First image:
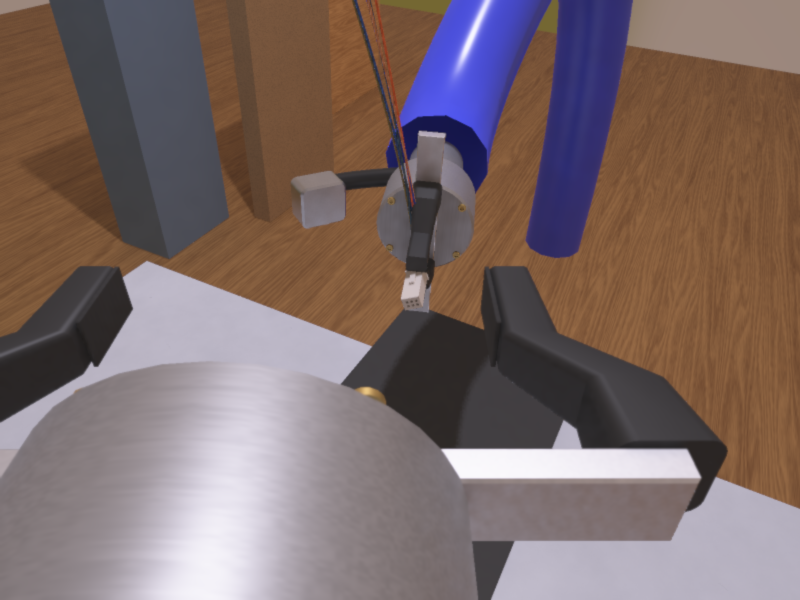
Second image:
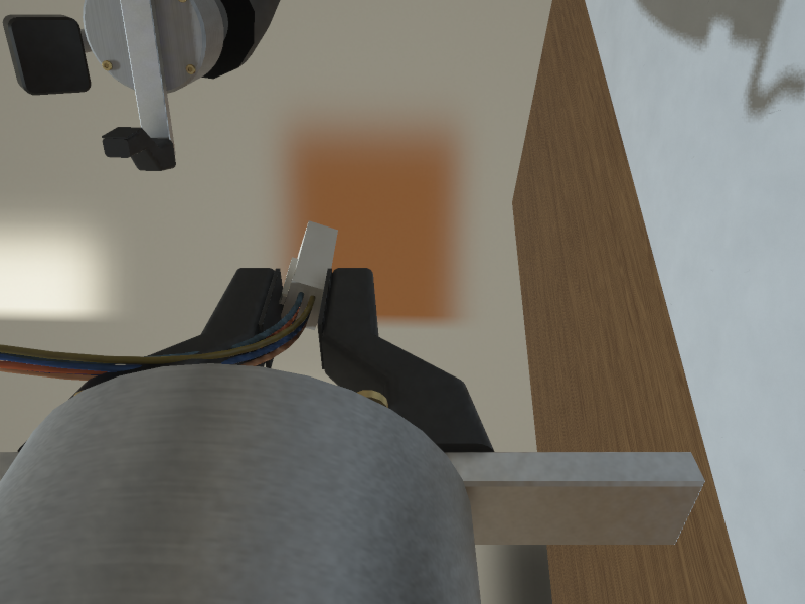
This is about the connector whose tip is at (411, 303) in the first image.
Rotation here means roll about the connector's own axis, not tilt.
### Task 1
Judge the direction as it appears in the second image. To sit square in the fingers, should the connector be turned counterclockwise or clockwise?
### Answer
counterclockwise
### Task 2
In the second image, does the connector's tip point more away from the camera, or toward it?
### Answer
away
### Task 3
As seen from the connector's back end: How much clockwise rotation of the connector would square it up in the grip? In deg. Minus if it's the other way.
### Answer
-20
